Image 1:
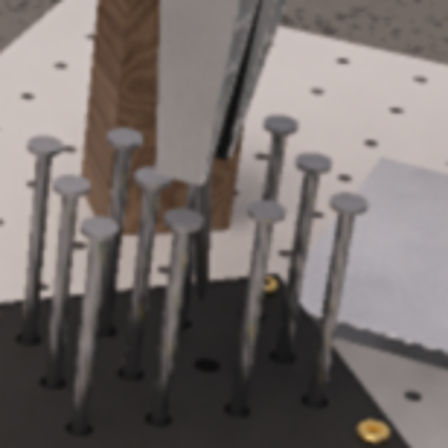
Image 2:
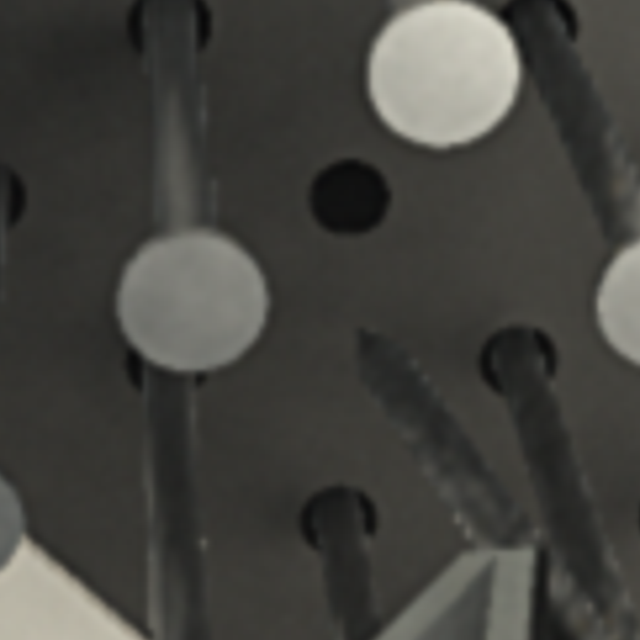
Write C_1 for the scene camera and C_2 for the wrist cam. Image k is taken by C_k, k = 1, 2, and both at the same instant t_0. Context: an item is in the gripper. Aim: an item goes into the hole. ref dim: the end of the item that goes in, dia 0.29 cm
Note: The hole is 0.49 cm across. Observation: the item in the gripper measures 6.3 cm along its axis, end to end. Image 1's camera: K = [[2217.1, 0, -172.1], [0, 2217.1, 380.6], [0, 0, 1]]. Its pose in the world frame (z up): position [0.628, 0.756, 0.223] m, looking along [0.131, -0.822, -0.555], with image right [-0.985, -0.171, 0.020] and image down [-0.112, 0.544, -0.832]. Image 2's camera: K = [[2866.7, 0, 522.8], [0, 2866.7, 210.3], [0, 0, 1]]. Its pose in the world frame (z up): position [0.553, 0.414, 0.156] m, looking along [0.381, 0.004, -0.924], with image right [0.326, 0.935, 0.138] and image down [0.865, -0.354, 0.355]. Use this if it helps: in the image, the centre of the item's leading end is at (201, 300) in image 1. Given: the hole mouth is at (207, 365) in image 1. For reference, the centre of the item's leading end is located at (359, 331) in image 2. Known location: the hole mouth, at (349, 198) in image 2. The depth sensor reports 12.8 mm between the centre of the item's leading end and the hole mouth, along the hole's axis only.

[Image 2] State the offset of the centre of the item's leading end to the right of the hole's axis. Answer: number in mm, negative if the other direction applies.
-1.1

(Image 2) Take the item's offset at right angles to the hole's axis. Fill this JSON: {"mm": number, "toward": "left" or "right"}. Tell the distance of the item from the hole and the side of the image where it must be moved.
{"mm": 1.1, "toward": "right"}

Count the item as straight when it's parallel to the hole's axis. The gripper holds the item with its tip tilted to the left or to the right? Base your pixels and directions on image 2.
The tip is tilted to the left.

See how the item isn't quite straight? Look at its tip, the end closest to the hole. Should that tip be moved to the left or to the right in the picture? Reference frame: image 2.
Right

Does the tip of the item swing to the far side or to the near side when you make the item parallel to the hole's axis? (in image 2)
far side

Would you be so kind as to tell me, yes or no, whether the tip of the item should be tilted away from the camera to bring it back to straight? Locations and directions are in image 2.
Yes

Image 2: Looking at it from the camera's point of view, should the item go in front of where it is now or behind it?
front

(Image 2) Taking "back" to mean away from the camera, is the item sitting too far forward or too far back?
too far back
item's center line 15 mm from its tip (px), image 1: (202, 237)
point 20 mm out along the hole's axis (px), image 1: (220, 272)
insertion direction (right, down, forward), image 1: [-0.02, 0.83, 0.55]
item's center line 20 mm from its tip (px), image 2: (475, 495)
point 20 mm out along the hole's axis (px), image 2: (380, 332)
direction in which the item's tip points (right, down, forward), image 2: [-0.33, -0.37, 0.87]
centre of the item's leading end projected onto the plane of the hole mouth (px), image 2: (340, 245)
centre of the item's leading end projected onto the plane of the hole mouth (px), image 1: (193, 359)

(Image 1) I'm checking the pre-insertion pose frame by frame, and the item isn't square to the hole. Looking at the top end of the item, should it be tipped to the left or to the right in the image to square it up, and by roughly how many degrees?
To the right, about 5°

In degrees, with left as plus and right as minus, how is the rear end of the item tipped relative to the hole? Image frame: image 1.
+5°
